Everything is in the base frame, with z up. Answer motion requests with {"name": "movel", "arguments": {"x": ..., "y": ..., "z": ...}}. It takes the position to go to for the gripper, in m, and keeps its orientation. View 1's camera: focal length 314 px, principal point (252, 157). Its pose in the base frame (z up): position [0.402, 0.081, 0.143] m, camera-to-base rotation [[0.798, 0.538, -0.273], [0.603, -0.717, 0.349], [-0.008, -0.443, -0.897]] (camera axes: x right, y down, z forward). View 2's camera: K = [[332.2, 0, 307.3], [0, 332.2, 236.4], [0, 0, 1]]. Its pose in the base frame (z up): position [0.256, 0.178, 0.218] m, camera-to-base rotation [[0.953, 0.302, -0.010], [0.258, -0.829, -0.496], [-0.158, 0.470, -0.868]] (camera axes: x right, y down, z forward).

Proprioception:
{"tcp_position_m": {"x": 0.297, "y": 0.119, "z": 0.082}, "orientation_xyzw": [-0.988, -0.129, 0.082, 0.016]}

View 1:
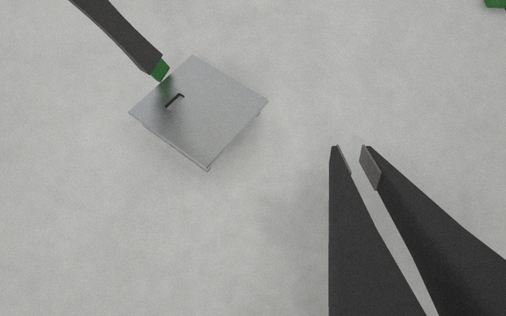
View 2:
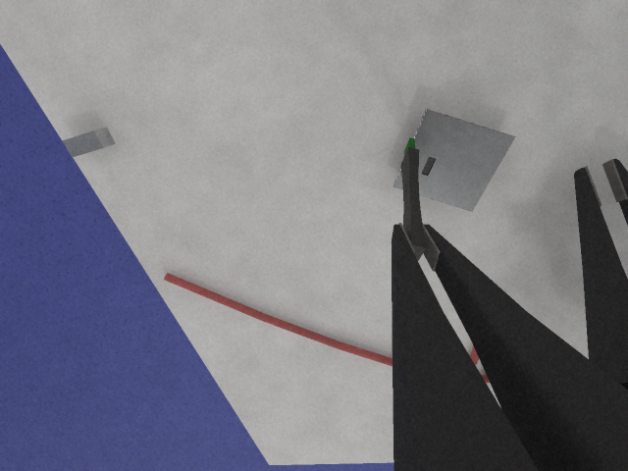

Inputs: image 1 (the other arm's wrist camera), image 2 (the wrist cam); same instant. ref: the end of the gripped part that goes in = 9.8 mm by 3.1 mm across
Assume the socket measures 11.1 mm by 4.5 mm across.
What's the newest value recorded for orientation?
[-0.988, -0.129, 0.082, 0.016]
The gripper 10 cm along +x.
{"name": "movel", "arguments": {"x": 0.397, "y": 0.119, "z": 0.082}}
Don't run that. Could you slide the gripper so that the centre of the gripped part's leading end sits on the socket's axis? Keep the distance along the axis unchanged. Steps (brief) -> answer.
Now at {"x": 0.297, "y": 0.119, "z": 0.082}
Move by {"x": 0.016, "y": -0.009, "z": 0.000}
x: 0.297 + 0.016 = 0.313
y: 0.119 - 0.009 = 0.110
z: 0.082 + 0.000 = 0.082
So: {"name": "movel", "arguments": {"x": 0.313, "y": 0.110, "z": 0.082}}
